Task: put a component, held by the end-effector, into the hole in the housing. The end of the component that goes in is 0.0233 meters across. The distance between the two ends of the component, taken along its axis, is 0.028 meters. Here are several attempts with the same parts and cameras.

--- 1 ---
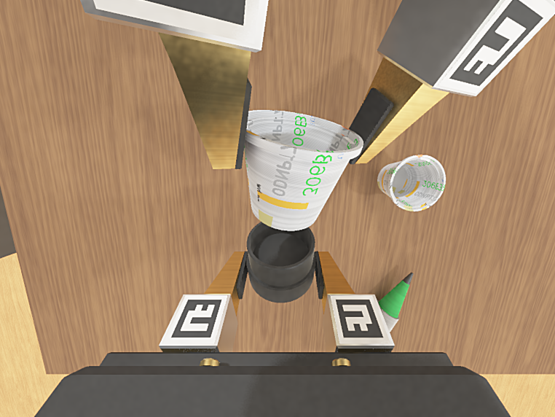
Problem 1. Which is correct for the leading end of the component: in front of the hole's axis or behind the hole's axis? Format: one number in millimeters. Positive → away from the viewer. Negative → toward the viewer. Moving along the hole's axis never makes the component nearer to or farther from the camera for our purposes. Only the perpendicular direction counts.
-4.1

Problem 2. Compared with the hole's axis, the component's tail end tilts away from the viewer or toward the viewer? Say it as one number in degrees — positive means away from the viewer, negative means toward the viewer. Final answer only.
2.9
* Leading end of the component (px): (284, 207)
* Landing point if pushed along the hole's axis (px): (284, 246)

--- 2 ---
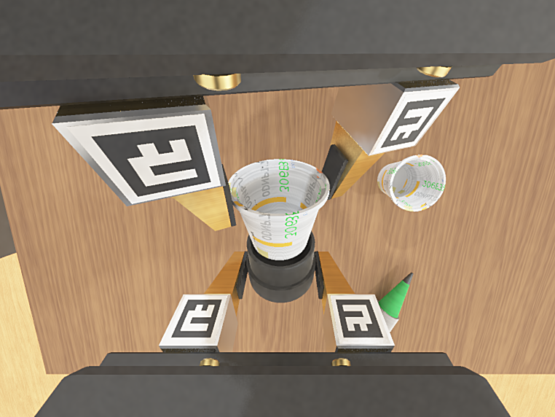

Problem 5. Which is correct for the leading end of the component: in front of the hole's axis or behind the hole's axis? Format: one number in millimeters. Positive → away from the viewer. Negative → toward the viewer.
-0.2

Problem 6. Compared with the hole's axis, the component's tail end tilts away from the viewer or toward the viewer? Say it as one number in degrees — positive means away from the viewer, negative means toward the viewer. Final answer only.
0.1
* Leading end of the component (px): (280, 236)
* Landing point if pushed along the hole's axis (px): (280, 239)

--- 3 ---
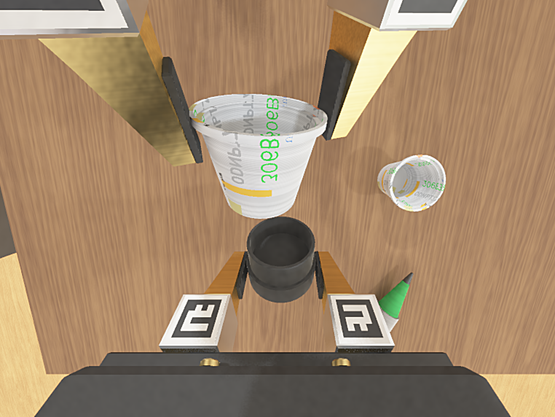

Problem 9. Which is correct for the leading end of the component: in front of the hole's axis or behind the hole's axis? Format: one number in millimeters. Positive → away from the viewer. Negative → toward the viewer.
-1.7

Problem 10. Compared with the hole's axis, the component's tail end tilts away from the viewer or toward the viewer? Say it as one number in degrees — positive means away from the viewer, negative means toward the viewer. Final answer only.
-1.7
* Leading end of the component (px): (261, 194)
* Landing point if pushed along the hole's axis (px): (265, 243)

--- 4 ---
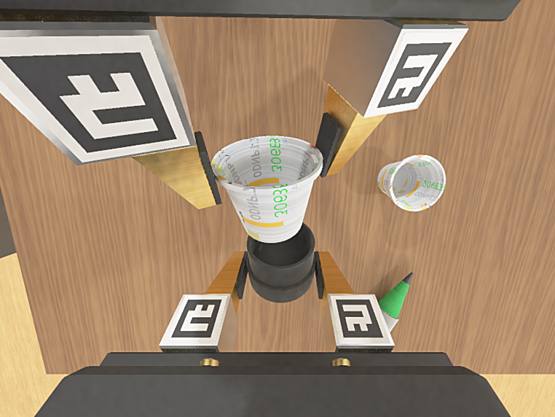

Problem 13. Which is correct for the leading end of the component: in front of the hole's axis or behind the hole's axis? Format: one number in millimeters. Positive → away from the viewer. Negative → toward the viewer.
0.9

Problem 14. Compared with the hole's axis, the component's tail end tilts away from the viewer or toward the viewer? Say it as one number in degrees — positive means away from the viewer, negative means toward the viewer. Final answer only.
-1.1
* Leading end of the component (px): (273, 219)
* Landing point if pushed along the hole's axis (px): (274, 237)
